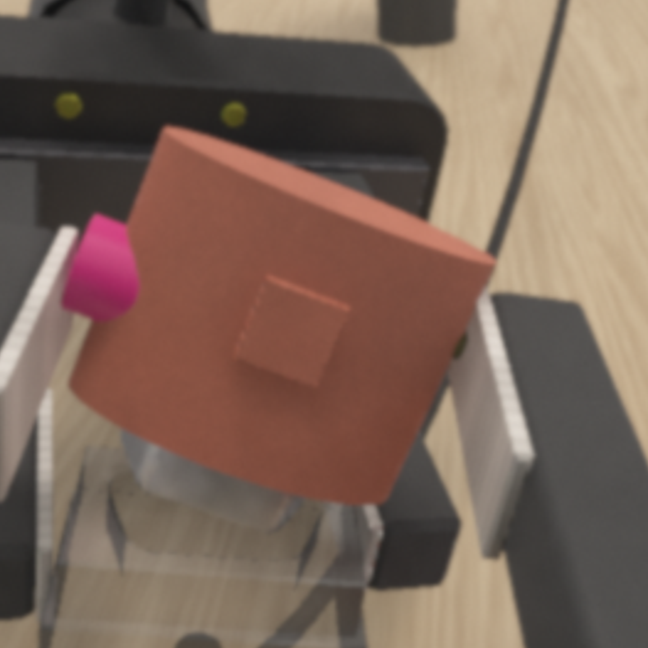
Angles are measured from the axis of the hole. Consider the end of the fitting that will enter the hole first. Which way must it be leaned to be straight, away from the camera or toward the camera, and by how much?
Away from the camera, 11.1°

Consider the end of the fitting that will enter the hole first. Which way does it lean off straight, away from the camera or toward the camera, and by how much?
Toward the camera, 11.1°

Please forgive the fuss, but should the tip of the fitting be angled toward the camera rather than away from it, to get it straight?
No

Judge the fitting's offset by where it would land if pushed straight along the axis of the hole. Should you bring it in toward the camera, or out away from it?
Out away from it

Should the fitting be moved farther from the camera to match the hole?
Yes

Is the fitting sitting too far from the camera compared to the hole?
No

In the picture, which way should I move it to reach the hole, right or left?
right

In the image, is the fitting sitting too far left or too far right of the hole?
Left

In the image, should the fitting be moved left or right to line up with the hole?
Right

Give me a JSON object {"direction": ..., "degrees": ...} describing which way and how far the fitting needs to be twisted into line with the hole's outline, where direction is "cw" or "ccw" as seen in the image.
{"direction": "ccw", "degrees": 3.2}

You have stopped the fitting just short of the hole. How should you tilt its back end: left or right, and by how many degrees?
Left, 14.1°

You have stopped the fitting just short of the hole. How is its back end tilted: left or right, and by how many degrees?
Right, 14.1°
